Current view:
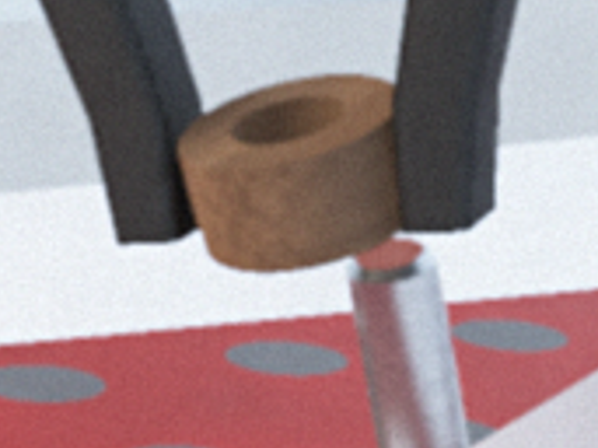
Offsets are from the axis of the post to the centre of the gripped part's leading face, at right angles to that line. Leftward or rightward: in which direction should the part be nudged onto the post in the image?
Rightward
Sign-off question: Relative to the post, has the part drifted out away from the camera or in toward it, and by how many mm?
In toward the camera, 2.3 mm
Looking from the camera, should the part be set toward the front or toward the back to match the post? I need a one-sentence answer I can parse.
It should be set toward the back.
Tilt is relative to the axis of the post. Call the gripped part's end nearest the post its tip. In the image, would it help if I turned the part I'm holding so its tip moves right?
No
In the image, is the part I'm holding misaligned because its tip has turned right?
Yes
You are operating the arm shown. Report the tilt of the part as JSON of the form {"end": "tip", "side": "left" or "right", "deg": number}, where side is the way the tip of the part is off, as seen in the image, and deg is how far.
{"end": "tip", "side": "right", "deg": 4}
